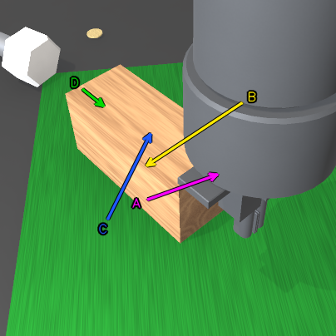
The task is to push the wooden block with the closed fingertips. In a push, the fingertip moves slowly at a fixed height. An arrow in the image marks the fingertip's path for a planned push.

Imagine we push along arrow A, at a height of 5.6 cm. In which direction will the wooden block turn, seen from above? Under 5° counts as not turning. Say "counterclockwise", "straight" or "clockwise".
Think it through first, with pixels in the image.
The push goes from (148, 199) to (216, 174).
In the image, it goes mostly right.
The center of mass is at (148, 147). Projected to the push's height, it's at (146, 126).
The push's line passes below the center of mass.
Pushing right, below the center of mass, turns it counterclockwise.
Answer: counterclockwise
